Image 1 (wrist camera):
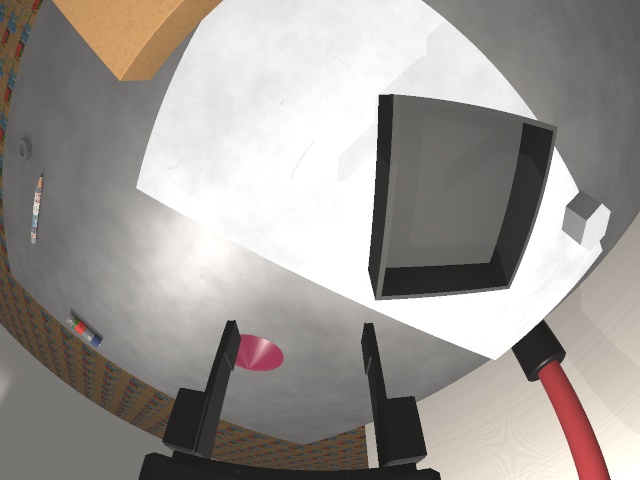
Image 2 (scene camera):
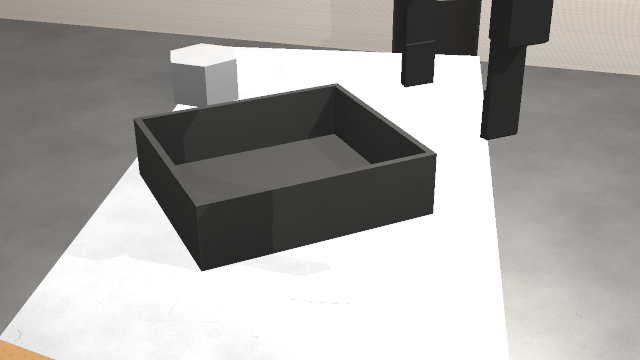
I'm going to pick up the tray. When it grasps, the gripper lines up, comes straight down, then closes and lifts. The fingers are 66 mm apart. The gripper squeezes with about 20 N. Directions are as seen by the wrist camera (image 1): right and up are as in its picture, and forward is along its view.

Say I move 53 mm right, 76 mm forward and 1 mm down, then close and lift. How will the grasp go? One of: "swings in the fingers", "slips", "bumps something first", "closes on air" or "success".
closes on air

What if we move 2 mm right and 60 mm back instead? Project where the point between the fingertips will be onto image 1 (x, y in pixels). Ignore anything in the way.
[291, 395]

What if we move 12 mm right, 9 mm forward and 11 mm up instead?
[322, 307]

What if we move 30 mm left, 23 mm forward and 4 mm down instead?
[253, 324]

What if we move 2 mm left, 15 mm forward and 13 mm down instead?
[298, 343]
